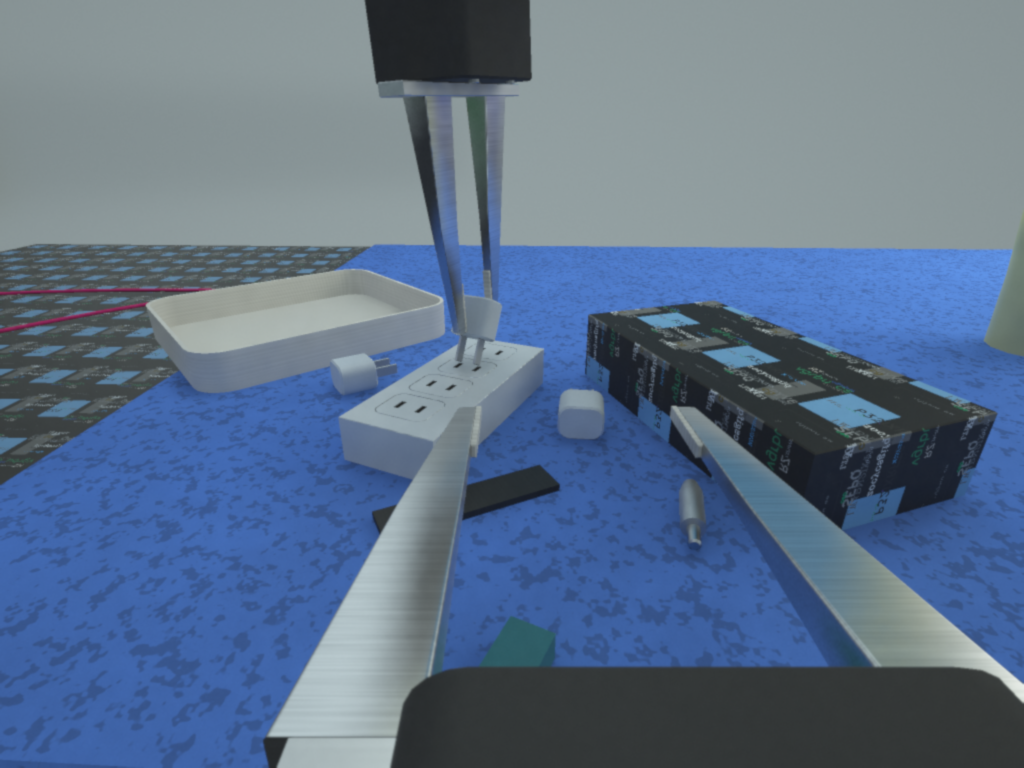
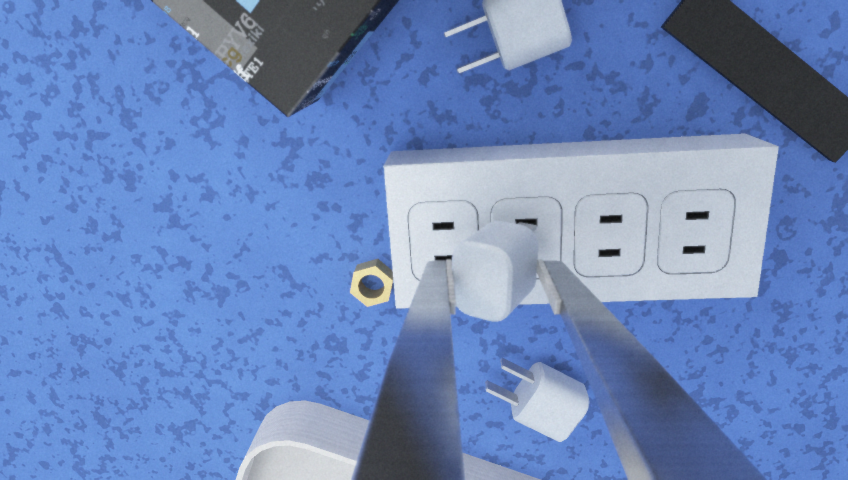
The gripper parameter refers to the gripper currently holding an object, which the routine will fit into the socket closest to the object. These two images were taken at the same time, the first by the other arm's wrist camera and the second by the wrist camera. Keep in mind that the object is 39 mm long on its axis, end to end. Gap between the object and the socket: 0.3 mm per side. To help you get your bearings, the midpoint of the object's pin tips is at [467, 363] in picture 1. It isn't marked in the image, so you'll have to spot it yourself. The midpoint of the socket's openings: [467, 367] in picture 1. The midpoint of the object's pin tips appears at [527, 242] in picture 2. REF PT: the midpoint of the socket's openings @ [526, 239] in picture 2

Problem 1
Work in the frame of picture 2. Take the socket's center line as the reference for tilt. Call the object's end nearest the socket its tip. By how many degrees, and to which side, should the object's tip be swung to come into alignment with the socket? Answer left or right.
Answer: 26 degrees, left
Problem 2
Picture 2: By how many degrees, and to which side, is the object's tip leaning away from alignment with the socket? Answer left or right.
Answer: 26 degrees, right
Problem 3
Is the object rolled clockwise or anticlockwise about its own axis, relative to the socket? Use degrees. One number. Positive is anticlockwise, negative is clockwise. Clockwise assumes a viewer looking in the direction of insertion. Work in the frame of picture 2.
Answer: -4
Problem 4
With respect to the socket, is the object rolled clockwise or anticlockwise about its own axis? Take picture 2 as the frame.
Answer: Clockwise
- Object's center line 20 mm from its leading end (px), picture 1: [474, 330]
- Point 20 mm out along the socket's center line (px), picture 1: [466, 335]
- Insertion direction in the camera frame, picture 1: [0.00, 0.91, 0.41]
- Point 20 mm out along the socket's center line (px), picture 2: [533, 260]
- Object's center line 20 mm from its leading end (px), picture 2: [504, 261]
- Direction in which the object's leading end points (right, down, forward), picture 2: [0.51, -0.31, 0.81]
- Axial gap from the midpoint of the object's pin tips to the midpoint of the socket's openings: 2.6 mm
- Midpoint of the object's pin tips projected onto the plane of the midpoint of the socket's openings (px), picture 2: [526, 239]
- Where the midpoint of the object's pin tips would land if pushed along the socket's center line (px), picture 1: [467, 367]
